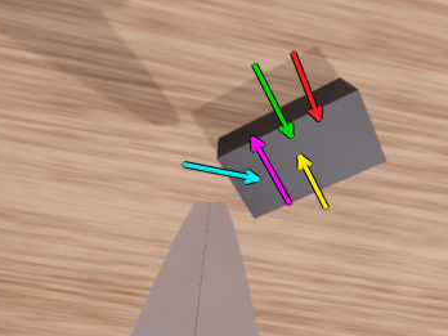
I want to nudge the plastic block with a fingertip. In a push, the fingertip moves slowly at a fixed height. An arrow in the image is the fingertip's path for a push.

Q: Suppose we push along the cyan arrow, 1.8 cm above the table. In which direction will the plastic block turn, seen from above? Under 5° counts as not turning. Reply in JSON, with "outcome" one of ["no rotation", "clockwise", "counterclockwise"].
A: {"outcome": "counterclockwise"}
